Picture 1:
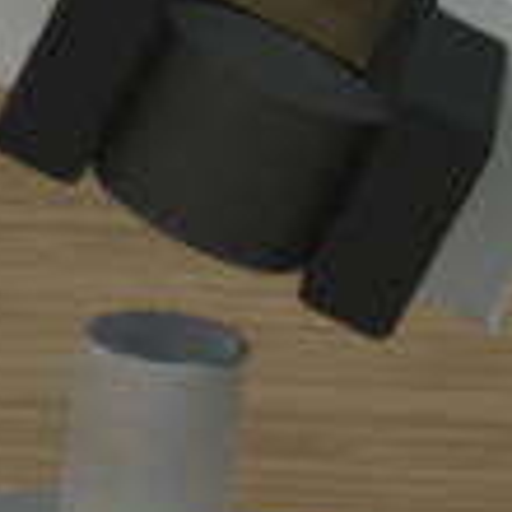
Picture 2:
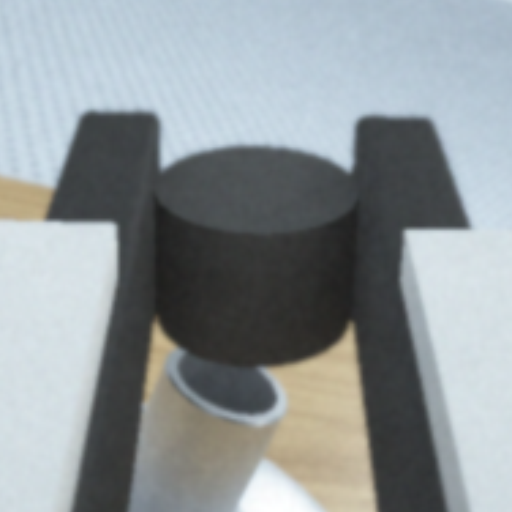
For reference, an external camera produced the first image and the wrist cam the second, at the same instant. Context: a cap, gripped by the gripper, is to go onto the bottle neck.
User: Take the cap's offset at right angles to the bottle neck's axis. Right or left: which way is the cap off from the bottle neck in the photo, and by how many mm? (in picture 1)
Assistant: Right, 1.3 mm
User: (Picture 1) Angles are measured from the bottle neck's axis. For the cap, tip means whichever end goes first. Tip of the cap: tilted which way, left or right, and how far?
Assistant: 20° to the left
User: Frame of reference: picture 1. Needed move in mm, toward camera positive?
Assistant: 3.0 mm
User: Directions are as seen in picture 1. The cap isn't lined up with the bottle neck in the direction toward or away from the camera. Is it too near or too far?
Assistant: Too far
